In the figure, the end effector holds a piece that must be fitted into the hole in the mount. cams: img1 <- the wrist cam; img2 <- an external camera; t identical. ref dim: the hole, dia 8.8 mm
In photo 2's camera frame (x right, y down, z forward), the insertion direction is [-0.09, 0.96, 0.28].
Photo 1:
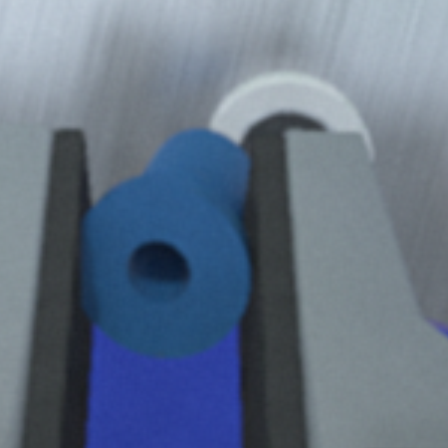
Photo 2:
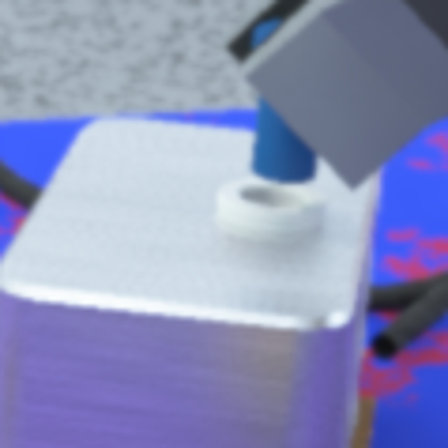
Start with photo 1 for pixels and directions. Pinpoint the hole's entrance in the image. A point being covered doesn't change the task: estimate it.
(288,163)

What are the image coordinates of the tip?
(201,179)

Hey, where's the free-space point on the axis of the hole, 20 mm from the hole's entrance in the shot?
(303,255)

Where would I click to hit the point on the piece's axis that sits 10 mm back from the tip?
(180,224)

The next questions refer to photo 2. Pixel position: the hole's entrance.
(273,195)

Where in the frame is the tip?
(283,171)

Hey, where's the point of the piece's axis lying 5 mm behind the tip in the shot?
(287,134)

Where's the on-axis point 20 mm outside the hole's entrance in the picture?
(287,46)

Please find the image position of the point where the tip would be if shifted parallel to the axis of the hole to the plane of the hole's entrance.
(279,212)

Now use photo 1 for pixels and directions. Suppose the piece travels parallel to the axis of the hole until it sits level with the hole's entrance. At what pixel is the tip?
(204,159)

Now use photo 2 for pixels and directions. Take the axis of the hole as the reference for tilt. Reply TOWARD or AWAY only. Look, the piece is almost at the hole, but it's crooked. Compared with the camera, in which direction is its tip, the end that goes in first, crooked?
AWAY

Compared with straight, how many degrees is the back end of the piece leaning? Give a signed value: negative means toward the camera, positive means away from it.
-6°

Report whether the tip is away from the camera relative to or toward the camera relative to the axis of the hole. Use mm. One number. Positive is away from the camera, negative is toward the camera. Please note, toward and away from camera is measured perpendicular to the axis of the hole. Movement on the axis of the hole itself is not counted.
-7.1

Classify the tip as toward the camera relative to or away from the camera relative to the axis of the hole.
Toward

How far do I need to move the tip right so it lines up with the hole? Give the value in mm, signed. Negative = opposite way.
-1.0

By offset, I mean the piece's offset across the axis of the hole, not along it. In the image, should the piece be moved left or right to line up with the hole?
Left

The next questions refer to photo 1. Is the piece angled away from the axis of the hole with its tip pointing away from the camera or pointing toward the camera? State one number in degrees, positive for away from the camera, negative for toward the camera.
0
